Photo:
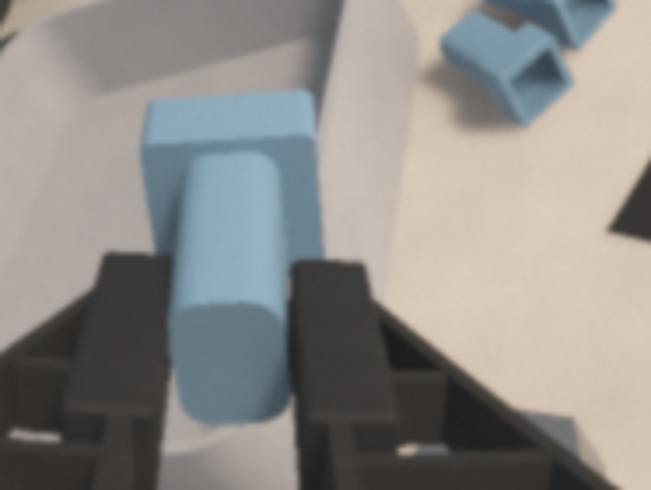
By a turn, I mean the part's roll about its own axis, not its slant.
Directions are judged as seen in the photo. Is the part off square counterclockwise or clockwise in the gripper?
counterclockwise

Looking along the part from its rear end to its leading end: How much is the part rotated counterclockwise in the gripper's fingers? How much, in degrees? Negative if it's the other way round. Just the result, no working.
+7
